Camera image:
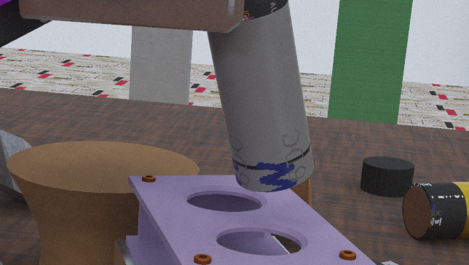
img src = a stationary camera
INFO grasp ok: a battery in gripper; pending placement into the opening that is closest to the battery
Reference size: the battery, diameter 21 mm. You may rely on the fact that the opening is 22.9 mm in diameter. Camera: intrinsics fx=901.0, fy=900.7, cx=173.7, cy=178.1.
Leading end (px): (274, 173)
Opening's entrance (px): (259, 237)
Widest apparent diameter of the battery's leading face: 78 px
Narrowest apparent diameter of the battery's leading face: 37 px
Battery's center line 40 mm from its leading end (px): (250, 33)
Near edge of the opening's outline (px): (257, 252)
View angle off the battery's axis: 62 deg
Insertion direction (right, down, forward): [-0.06, 0.96, 0.28]
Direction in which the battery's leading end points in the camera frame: [0.20, 0.87, 0.46]
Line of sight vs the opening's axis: 70 deg
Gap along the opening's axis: 16.0 mm
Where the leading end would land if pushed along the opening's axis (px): (269, 229)
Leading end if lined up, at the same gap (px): (264, 180)
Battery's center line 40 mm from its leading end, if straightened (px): (288, 23)
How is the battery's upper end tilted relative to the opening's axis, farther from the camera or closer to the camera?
Closer
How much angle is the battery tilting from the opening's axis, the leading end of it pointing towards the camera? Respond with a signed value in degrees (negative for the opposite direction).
-13
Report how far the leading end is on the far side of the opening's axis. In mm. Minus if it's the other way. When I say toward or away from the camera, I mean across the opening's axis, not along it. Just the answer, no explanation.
+7.4
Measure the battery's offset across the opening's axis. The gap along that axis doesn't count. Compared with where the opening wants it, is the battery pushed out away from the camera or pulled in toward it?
Pushed out
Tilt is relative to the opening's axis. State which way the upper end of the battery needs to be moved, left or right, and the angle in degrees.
Right, 13 degrees
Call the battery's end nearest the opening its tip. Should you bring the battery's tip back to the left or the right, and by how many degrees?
The left, 13°
